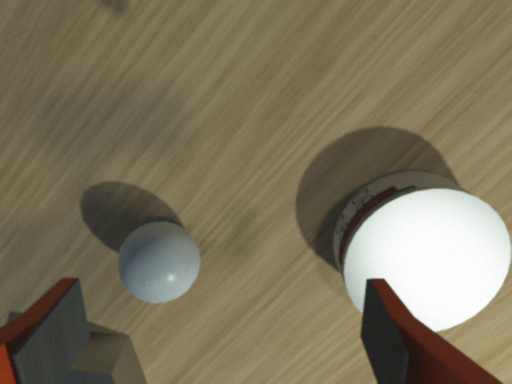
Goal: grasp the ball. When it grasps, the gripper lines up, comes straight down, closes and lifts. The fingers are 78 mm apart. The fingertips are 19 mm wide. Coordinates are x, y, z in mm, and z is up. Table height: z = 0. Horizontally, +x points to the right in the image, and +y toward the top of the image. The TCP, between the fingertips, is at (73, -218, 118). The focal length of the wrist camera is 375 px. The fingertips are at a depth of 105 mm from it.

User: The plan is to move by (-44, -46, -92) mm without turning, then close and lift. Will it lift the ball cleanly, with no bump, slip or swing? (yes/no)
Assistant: yes

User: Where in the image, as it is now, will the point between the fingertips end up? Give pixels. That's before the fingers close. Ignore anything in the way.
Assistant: (161, 273)

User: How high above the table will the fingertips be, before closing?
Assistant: 25 mm

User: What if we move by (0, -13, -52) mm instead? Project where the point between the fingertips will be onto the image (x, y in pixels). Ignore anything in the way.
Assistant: (235, 256)

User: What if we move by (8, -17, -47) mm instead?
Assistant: (255, 271)
